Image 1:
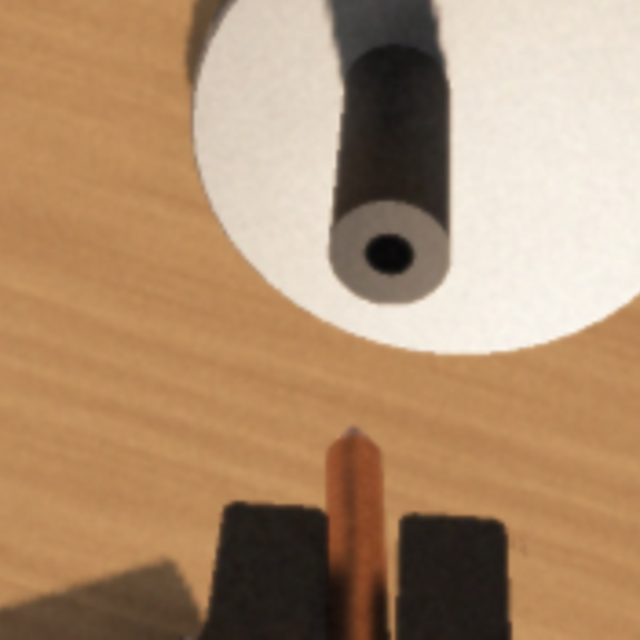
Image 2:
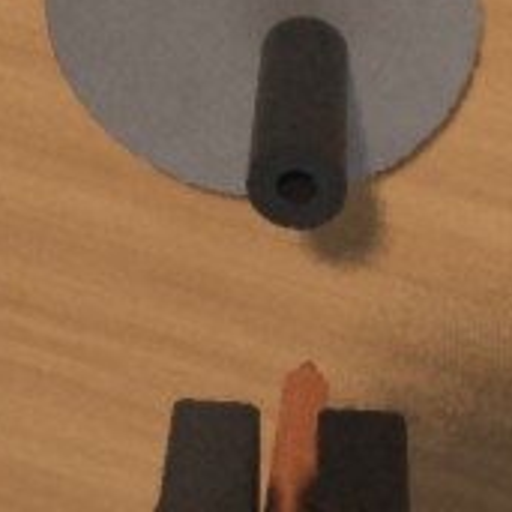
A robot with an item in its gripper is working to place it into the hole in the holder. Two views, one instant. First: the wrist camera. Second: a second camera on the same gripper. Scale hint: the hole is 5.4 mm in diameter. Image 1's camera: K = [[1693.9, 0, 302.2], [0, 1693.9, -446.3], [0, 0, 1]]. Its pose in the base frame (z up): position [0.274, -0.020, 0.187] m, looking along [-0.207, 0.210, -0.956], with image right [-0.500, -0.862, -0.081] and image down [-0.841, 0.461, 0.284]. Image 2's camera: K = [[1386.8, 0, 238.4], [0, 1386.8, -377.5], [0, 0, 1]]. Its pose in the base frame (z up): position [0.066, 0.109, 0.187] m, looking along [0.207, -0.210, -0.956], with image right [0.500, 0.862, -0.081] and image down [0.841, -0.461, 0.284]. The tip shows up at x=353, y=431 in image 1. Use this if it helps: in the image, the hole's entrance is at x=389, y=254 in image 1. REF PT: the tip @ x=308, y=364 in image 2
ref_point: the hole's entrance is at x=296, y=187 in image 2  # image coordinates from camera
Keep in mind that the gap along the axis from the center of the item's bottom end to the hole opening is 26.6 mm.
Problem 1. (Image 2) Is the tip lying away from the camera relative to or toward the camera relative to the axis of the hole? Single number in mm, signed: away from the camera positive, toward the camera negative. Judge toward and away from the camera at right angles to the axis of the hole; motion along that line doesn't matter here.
2.1

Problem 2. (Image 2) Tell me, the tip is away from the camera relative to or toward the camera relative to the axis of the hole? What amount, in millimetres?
2.1 mm away

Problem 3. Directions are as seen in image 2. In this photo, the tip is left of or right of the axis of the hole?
right

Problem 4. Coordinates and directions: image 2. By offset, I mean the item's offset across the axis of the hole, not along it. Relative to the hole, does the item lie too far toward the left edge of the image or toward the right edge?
It lies too far toward the right edge.

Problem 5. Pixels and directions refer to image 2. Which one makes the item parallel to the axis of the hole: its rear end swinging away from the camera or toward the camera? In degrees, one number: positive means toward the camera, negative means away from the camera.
0

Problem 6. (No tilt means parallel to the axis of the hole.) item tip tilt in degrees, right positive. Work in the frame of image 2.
4
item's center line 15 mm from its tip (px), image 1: x=356, y=573
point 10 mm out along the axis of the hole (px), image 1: x=386, y=321
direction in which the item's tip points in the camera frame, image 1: [0.01, -0.29, 0.96]
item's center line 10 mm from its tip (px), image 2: x=299, y=439
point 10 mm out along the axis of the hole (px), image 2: x=293, y=242
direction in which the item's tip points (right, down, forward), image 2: [0.15, -0.28, 0.95]
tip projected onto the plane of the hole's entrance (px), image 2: x=315, y=202
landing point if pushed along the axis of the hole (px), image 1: x=366, y=236
